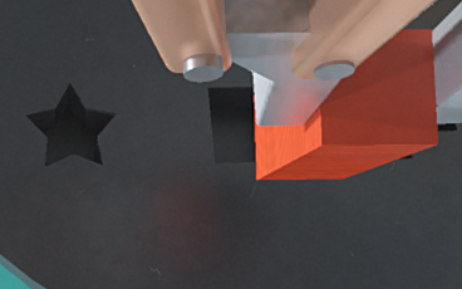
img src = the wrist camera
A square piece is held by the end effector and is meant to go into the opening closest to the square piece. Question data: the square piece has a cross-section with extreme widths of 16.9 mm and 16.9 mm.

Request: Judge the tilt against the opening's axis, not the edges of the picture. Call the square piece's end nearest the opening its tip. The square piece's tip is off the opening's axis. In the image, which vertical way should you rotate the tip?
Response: Down

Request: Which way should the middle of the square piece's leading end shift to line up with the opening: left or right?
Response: Left

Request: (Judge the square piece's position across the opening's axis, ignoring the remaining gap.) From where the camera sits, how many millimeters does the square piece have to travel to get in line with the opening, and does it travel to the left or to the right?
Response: 1.7 mm, to the left

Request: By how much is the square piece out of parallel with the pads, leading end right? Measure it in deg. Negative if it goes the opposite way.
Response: -0.5

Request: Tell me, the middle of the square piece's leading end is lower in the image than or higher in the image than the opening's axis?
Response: Lower

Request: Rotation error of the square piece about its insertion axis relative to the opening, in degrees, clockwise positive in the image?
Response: +2.1

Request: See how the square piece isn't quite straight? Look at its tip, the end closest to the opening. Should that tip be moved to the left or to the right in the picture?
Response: Left
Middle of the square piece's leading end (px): [298, 136]
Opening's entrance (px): [250, 123]
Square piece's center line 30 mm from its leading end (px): [354, 101]
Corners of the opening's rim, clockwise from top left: [207, 87], [284, 86], [293, 160], [215, 163]
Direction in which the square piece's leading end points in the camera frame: [-0.03, 0.09, 1.00]
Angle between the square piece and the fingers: 8.2°
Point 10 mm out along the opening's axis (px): [263, 108]
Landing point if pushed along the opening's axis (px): [259, 172]
